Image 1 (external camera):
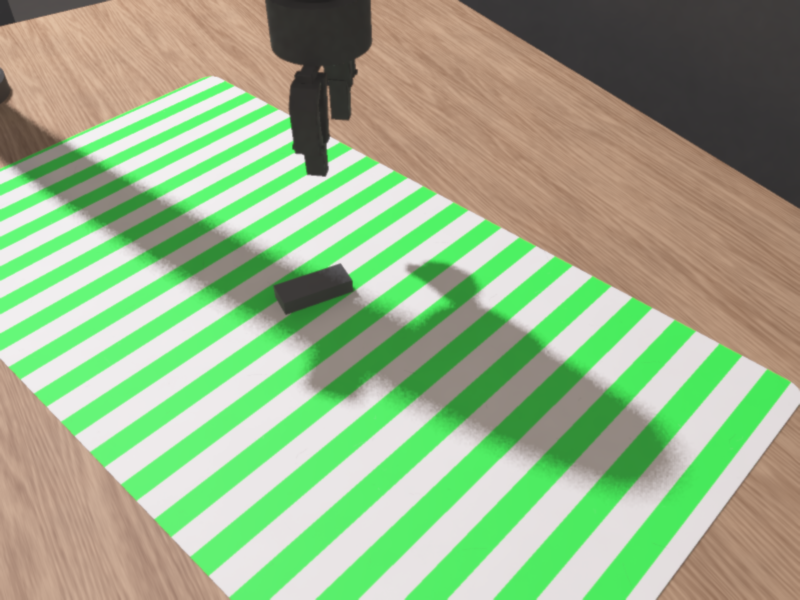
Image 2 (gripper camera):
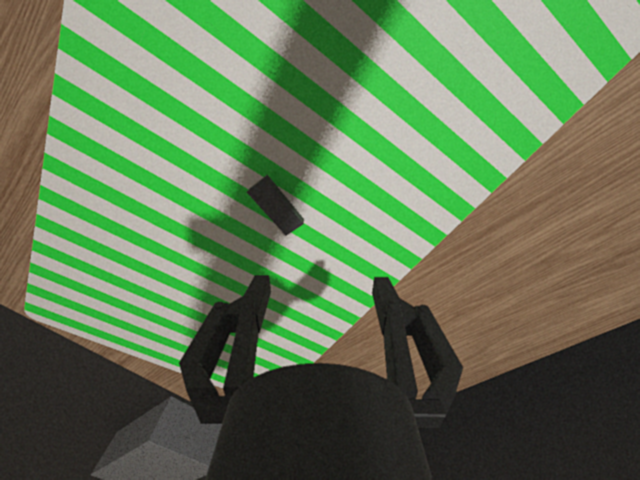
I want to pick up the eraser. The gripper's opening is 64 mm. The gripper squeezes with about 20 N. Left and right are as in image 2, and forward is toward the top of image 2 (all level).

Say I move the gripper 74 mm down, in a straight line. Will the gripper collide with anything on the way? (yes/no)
no
